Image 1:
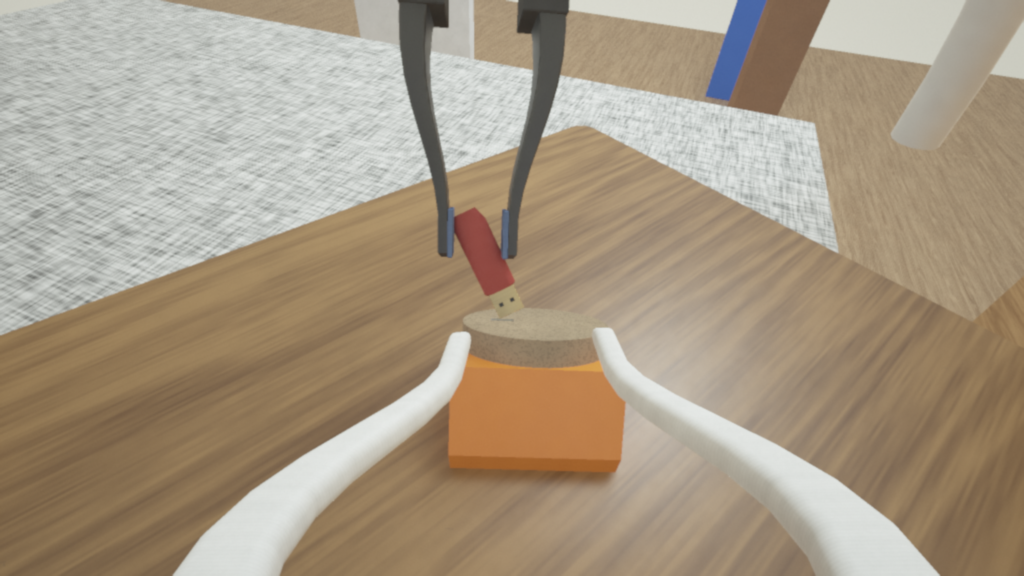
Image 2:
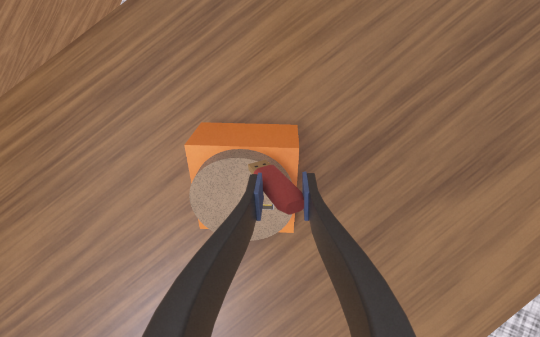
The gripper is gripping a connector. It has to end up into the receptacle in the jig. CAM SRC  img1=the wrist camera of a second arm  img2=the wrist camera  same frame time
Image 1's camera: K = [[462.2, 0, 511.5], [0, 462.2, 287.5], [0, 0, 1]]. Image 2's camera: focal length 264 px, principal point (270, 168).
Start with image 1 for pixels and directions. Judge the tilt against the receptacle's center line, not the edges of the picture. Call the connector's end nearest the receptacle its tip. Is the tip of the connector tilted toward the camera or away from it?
away
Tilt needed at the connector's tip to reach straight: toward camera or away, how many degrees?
Toward, 5°
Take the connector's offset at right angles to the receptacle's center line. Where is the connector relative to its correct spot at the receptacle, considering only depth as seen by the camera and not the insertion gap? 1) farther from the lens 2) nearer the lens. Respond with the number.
2
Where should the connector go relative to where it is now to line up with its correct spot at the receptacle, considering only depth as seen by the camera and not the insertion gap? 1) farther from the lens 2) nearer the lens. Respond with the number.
1
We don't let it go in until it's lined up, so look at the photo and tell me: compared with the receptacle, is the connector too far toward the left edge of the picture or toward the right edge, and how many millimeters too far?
Toward the right edge, 4.4 mm
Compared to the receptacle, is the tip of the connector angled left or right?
Right.
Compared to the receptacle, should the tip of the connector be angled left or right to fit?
Left.
